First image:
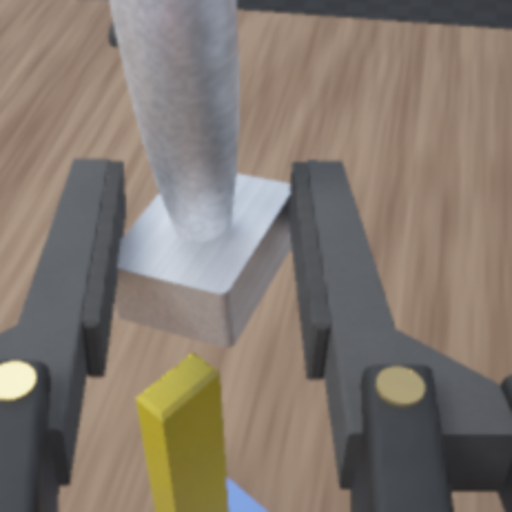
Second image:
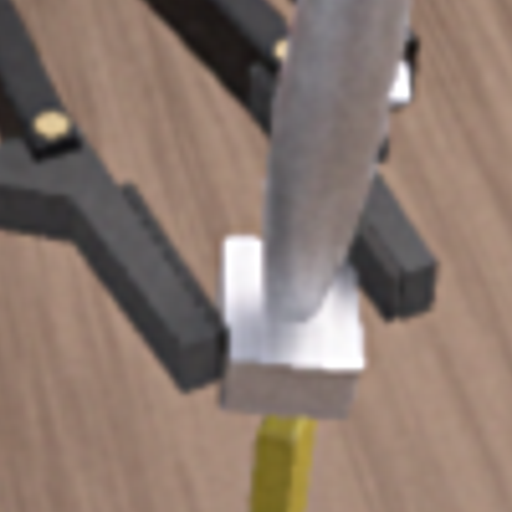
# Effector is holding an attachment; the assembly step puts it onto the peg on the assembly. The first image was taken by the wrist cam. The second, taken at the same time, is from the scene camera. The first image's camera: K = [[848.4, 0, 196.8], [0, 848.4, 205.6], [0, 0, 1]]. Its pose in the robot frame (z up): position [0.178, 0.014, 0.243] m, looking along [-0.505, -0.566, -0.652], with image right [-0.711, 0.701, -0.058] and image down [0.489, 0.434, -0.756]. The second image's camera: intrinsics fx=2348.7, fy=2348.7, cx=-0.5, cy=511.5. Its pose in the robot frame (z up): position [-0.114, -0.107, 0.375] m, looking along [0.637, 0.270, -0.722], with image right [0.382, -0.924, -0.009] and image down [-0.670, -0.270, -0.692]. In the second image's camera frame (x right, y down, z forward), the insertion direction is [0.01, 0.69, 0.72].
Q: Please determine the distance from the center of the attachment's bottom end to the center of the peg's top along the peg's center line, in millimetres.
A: 16.8 mm
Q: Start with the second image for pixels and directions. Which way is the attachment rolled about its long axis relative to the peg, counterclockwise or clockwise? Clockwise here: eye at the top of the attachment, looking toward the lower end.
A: Counterclockwise
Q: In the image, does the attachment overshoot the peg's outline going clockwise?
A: No.
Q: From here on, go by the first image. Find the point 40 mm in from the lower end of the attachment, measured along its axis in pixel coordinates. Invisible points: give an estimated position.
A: (175, 20)
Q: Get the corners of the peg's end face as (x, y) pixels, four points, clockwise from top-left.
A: (142, 395), (192, 354), (212, 369), (162, 412)
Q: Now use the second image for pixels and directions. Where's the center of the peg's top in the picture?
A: (288, 407)
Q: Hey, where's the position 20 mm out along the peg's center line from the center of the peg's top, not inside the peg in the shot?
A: (300, 302)
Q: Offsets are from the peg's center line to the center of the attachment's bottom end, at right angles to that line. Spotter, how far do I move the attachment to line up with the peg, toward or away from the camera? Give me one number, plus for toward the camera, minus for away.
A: -7.6 mm
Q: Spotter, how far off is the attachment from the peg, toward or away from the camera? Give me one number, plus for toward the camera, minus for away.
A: +7.6 mm
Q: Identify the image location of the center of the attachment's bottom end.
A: (280, 355)
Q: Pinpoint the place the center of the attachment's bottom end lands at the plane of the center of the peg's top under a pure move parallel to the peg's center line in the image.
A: (271, 442)
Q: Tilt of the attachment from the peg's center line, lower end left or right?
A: Left
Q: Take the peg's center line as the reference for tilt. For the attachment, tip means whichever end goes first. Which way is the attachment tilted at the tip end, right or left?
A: Left
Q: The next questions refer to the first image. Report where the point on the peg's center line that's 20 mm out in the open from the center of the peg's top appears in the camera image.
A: (167, 291)
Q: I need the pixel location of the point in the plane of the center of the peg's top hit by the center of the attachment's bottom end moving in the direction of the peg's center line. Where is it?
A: (214, 352)
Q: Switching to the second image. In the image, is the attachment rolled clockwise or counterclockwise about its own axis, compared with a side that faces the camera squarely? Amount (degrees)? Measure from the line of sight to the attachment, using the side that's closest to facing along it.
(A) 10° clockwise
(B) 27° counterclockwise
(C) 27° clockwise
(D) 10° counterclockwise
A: D
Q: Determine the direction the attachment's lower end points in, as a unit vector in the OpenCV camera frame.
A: [-0.06, 0.66, 0.75]
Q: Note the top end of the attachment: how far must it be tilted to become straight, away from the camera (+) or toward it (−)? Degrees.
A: 2°
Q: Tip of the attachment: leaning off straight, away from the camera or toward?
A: Away
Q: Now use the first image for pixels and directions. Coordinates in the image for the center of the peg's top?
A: (177, 382)
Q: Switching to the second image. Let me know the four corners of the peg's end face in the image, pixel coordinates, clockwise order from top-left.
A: (285, 379), (314, 387), (292, 434), (262, 426)
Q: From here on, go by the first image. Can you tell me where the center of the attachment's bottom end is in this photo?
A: (209, 277)
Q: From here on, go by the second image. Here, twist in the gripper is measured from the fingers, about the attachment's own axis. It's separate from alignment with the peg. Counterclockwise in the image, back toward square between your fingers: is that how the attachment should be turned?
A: Yes
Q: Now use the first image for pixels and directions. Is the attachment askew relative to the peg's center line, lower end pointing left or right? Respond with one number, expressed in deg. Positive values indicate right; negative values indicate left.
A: +2
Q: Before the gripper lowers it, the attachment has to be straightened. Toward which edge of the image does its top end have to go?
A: Right
